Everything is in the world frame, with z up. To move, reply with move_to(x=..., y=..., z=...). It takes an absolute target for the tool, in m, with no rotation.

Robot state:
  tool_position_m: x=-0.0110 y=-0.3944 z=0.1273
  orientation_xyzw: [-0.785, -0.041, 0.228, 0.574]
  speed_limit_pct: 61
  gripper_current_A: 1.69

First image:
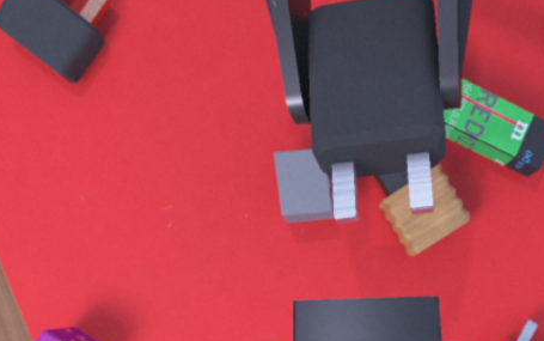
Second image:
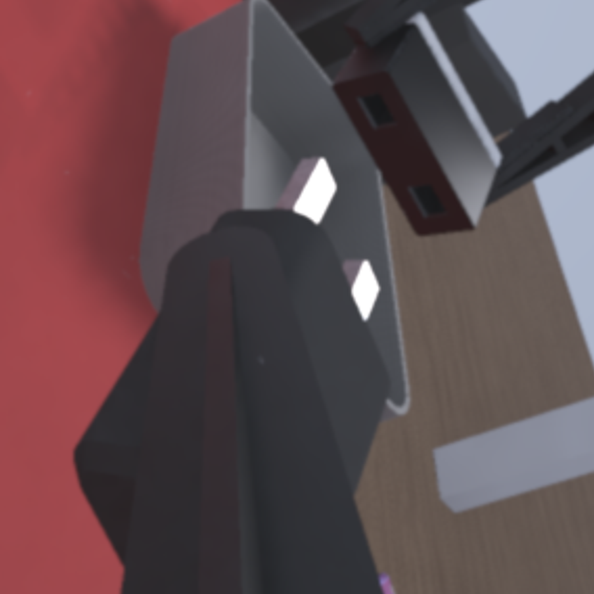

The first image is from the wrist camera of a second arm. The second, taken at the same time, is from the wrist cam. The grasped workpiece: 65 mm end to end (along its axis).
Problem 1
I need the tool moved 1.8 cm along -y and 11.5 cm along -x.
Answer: move_to(x=-0.1260, y=-0.4124, z=0.1273)
